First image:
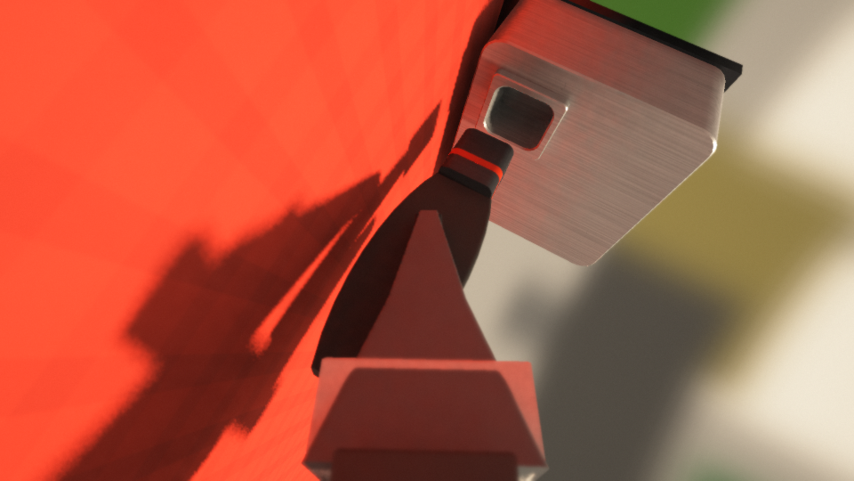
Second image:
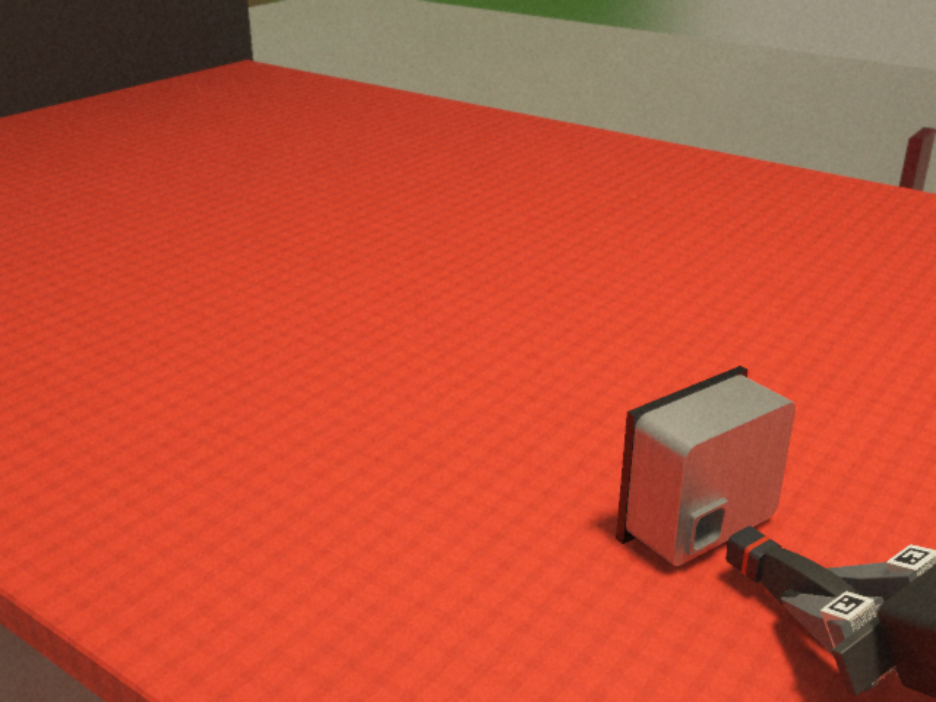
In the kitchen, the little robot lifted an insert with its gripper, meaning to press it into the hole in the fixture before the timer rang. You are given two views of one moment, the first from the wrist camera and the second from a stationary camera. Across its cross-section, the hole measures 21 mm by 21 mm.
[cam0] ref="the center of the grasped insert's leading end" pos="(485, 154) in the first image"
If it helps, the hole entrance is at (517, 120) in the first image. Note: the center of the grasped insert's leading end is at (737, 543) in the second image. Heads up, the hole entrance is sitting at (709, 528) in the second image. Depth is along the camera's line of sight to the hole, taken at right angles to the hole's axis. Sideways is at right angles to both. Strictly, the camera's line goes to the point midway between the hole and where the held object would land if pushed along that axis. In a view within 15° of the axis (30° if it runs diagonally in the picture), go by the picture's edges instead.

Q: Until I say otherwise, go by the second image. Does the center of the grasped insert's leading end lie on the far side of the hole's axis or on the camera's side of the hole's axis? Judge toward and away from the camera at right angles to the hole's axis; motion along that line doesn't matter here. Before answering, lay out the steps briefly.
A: The second image: leading end at (737, 543), hole at (709, 528)
The first image: leading end at (485, 154), hole at (517, 120)
Let g be the gap along the axis, d the offset away from the second image's camera, and s the offset downward in the second image
s ≈ -2.1 mm
In the second image it looks 16.3 mm out along the axis: 0.87 g + 0.5 d = 16.3
In the first image it looks -3.8 mm across the axis (right is positive): -0.63 d - 0.78 s = -3.8
Solving: g = 13.8 mm, d = 8.6 mm
So: Far side

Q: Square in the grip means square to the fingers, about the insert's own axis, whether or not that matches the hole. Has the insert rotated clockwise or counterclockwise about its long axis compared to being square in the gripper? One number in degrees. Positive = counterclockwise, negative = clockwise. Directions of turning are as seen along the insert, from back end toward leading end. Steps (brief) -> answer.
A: Across its leading end, its midline runs from (736, 556) to (739, 530)
Square in the fingers, that would run from (738, 554) to (737, 531)
So it's rolled about 10° clockwise
So: -10

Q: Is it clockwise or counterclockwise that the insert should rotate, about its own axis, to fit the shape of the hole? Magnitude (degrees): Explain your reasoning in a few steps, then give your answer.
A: Across its leading end, its midline runs from (736, 556) to (739, 530)
Matched to the hole, that would run from (735, 556) to (740, 530)
So it's rolled about 1° counterclockwise
So: Clockwise, 1°

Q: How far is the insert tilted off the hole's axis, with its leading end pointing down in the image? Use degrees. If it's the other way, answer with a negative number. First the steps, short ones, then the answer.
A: Leading end at (737, 543)
30 mm back along its center line: (782, 573)
If it were straight, that would be at (782, 573)
The difference has a component of 0.0 px down in the image
At about 1.94 px/mm, that's 0.0 / 1.94 = 0.0 mm
Its back end leans asin(0.0 / 30) = 0° that way
So: 0
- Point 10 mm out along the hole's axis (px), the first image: (507, 137)
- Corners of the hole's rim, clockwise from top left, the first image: (499, 83), (557, 110), (533, 153), (482, 128)
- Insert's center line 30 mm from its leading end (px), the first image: (449, 213)
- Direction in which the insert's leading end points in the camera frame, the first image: [0.45, -0.72, 0.53]
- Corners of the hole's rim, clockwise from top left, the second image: (698, 520), (725, 506), (720, 537), (693, 551)
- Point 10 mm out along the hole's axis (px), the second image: (723, 538)
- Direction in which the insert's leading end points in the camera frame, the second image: [-0.58, -0.39, 0.72]
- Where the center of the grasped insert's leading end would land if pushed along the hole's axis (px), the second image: (718, 530)
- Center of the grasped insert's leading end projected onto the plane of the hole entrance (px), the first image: (499, 130)
